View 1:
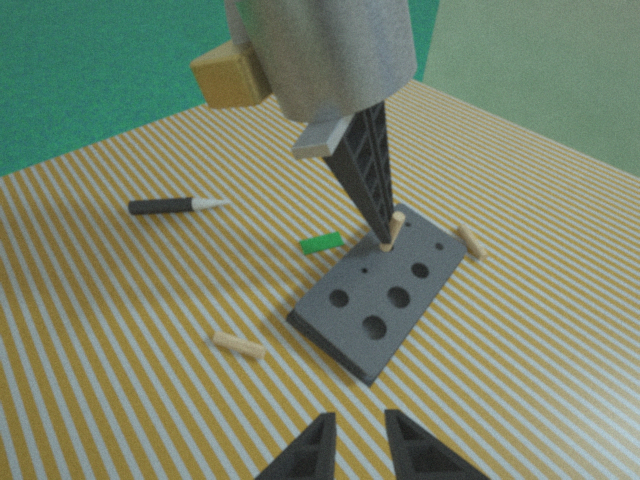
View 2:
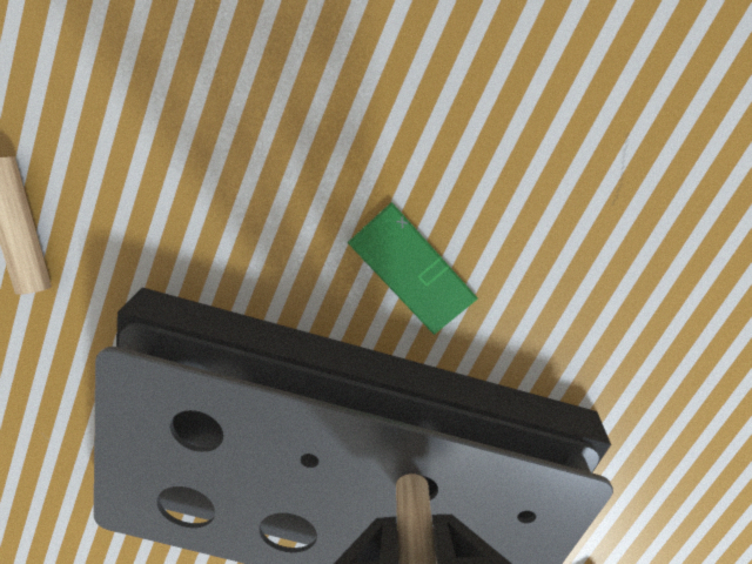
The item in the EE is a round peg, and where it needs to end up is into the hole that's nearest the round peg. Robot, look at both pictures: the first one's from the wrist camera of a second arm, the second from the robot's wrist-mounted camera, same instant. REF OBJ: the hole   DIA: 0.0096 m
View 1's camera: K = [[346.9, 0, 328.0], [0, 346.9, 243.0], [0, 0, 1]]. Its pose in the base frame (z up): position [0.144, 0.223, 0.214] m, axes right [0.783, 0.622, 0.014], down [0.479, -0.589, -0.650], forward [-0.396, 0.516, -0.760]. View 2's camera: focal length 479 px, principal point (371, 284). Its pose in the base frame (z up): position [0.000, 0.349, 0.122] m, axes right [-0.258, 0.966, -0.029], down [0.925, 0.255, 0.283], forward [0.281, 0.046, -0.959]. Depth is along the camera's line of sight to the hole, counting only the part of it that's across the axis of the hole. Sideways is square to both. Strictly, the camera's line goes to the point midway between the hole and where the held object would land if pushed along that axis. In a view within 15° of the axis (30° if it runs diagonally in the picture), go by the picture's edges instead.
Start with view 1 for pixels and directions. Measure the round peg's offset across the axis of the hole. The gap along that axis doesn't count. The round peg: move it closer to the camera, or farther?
Farther
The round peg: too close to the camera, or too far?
Too close
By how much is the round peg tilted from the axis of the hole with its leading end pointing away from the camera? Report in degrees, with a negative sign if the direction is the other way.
-3
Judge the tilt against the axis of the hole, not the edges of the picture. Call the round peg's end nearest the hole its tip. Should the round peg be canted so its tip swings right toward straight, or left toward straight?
Left
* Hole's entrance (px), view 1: (387, 246)
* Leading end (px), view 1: (385, 247)
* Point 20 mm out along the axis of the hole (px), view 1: (395, 230)
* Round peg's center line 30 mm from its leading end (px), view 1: (397, 219)
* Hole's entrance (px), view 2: (419, 489)
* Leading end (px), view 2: (411, 486)
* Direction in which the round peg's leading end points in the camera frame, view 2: [0.02, -0.41, 0.91]
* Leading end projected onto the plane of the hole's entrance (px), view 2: (411, 484)
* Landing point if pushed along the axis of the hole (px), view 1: (384, 247)
